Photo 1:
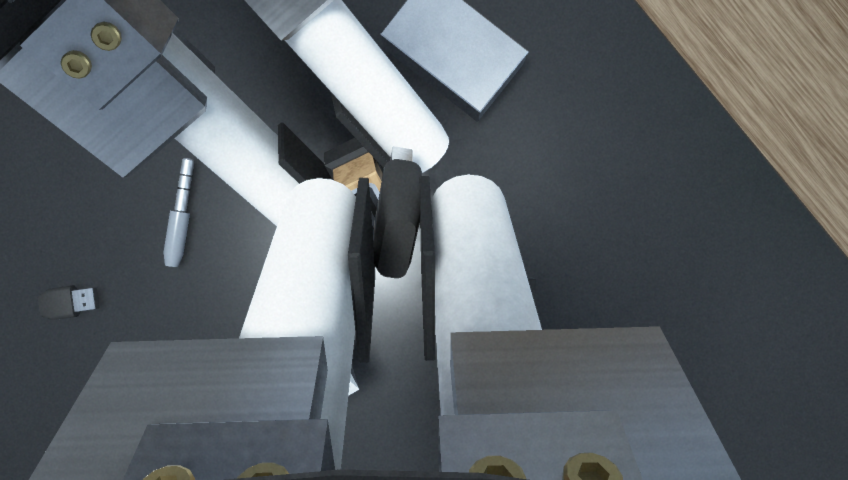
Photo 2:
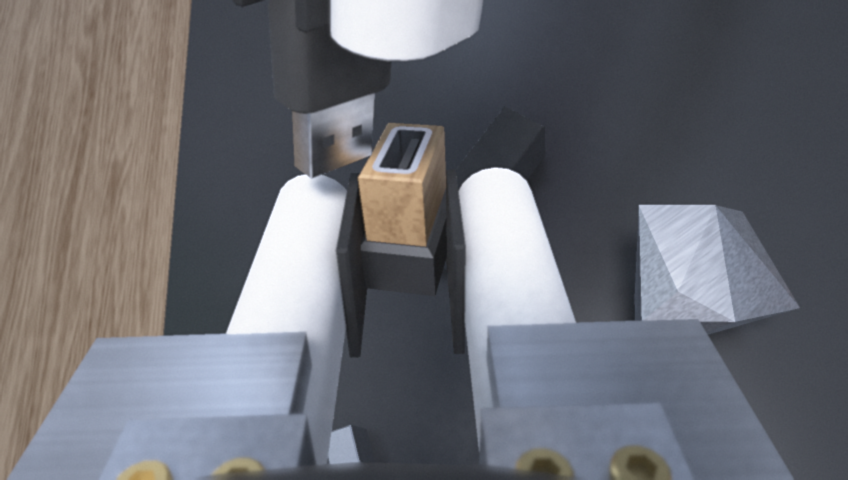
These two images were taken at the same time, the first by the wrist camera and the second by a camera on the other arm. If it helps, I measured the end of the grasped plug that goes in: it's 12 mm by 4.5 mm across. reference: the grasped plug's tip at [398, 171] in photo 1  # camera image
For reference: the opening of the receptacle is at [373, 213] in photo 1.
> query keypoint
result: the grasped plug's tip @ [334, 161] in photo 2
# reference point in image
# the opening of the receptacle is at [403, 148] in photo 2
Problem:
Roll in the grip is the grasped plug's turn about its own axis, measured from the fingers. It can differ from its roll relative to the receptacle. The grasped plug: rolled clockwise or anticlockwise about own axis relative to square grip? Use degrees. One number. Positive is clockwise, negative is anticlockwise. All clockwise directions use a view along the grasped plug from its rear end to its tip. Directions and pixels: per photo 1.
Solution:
12
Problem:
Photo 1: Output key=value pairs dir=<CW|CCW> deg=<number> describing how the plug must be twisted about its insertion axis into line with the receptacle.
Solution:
dir=CCW deg=34
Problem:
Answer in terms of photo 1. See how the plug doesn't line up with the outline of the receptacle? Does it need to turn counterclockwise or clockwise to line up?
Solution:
counterclockwise
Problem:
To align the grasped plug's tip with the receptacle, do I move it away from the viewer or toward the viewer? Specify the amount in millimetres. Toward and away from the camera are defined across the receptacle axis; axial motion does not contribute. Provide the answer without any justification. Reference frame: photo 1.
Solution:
away, 9.0 mm
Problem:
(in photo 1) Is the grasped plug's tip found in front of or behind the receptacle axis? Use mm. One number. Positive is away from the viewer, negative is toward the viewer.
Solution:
-9.0
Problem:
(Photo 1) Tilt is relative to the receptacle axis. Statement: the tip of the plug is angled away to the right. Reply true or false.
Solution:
true
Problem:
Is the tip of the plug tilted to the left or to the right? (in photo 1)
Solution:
The tip is tilted to the right.
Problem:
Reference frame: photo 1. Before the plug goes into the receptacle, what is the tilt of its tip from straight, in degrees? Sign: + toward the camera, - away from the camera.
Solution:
+2°
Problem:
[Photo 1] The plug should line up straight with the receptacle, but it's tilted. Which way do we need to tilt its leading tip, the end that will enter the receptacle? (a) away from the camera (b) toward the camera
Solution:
a
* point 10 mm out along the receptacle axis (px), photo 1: [377, 233]
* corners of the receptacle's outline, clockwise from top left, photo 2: [397, 129], [426, 131], [409, 170], [378, 168]
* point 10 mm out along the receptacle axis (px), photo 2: [398, 92]
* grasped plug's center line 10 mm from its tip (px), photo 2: [334, 104]
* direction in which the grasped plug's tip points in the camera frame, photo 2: [-0.10, 0.76, 0.64]
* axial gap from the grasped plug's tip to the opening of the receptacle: 1.2 mm
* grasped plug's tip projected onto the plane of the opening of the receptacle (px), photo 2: [335, 167]
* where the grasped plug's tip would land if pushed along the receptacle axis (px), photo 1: [397, 169]
